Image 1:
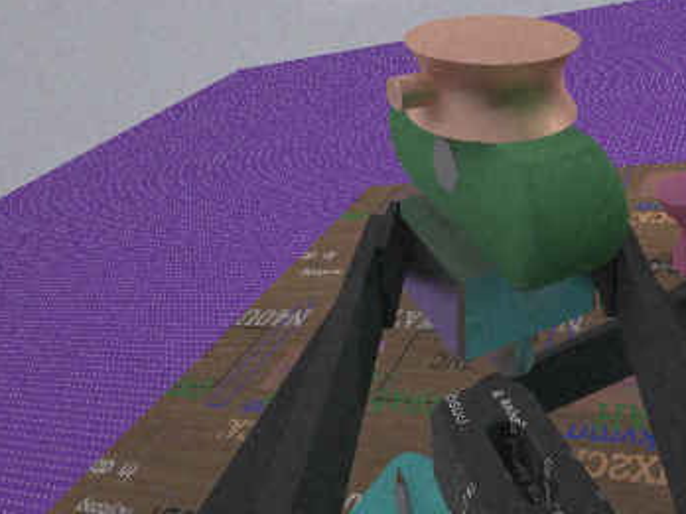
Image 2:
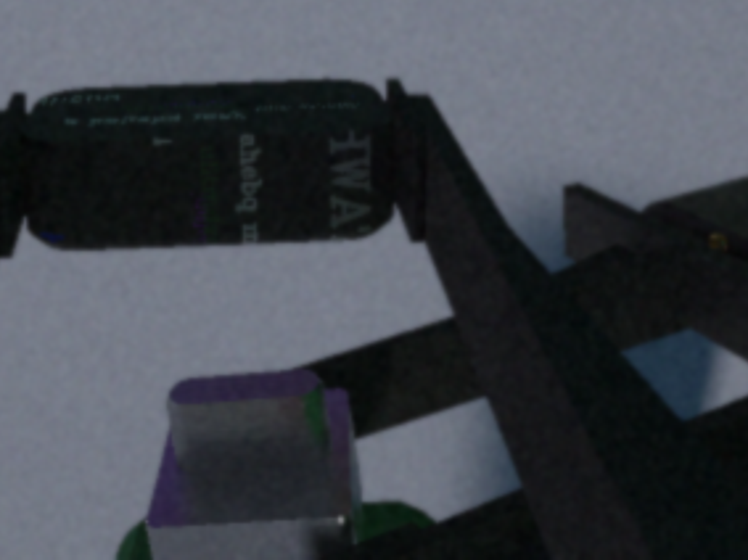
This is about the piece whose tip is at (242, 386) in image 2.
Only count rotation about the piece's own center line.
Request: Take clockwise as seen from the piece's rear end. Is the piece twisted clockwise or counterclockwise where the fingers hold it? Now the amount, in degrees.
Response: counterclockwise, 28 deg
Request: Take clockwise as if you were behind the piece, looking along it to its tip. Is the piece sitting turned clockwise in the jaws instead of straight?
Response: no
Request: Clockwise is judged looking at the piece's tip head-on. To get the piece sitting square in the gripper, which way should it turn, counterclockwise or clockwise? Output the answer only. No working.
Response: counterclockwise
